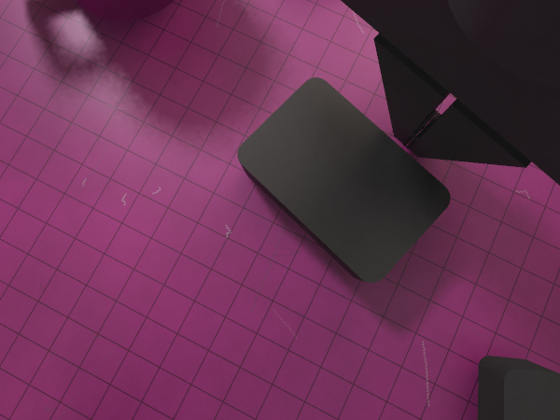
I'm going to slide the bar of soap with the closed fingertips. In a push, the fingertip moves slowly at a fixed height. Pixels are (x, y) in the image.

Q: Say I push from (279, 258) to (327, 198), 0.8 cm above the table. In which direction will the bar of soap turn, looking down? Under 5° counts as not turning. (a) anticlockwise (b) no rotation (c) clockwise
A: b
